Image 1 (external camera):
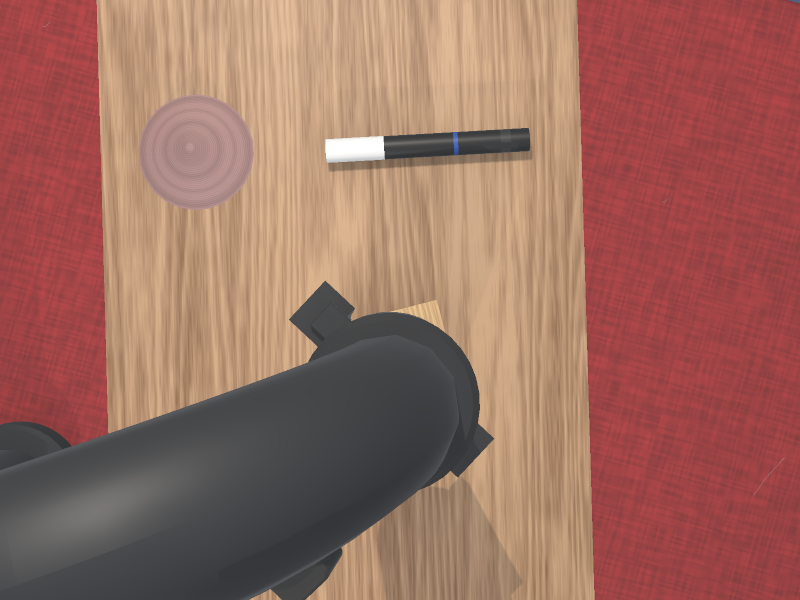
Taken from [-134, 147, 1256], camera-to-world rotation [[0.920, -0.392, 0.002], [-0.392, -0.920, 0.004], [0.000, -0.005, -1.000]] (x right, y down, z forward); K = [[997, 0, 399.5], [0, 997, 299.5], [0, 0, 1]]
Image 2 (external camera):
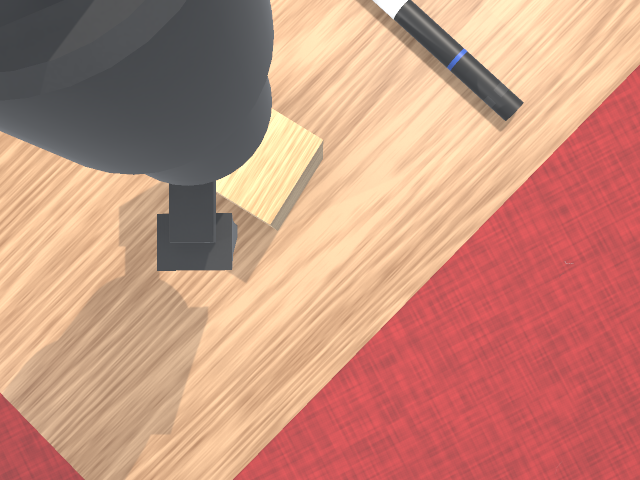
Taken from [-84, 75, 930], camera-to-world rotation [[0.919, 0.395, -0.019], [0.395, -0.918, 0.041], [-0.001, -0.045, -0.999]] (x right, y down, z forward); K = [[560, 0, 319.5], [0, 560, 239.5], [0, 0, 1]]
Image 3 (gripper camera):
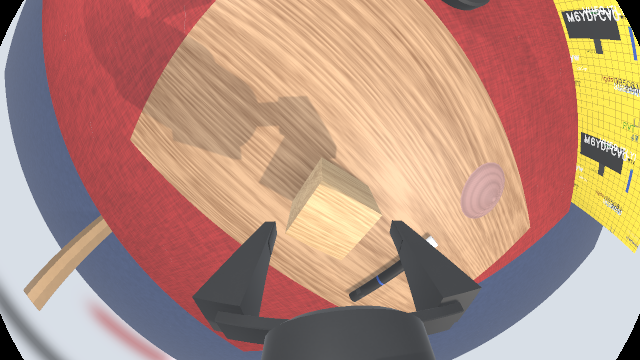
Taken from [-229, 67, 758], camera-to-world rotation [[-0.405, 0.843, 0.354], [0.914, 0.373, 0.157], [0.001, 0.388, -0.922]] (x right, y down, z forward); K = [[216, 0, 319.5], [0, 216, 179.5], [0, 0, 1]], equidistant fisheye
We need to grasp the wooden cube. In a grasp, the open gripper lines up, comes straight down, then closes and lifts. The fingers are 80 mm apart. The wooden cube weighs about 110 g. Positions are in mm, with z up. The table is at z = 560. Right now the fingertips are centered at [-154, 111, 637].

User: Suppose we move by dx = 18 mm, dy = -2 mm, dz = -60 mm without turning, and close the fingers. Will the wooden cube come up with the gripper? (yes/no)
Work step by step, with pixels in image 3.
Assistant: Open fingertips: [279, 204] and [362, 204]
Their height above the table: 17 mm
Way in: a finger hits the wooden cube at [371, 222].
Answer: no

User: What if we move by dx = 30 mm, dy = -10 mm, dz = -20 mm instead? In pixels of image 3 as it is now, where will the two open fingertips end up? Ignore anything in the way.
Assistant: [258, 235] and [354, 236]

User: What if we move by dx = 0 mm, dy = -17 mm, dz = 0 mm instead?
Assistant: [253, 218] and [370, 218]

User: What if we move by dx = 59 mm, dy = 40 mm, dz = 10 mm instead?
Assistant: [299, 300] and [392, 296]

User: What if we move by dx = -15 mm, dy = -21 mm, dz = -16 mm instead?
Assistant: [259, 187] and [371, 187]
